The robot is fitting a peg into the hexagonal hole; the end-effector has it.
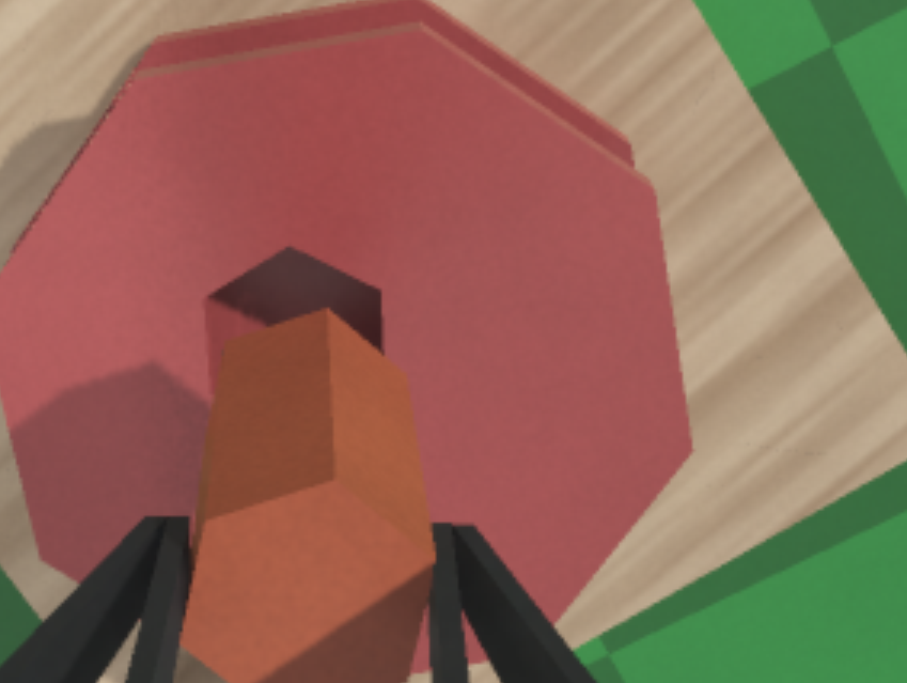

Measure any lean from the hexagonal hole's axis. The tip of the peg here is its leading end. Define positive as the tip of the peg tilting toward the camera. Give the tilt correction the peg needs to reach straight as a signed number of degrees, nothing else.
1.5
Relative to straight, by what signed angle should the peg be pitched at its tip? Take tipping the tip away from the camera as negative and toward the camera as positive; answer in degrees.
+1.5°
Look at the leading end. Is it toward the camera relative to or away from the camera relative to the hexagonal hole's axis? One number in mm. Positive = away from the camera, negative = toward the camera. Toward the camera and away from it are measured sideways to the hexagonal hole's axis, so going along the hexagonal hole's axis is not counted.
-3.4
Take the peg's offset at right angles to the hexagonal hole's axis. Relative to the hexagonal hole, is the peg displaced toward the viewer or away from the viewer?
Toward the viewer
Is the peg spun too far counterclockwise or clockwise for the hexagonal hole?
Clockwise
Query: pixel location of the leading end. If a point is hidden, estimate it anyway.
(305, 407)
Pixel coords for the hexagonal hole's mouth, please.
(295, 342)
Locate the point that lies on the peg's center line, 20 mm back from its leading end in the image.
(306, 508)
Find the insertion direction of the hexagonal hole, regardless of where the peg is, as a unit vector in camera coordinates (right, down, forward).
[-0.01, -0.24, 0.97]
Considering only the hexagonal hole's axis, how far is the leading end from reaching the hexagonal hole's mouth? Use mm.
23.2 mm
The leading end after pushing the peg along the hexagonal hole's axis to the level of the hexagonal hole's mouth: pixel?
(313, 312)
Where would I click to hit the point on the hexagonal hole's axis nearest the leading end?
(284, 440)
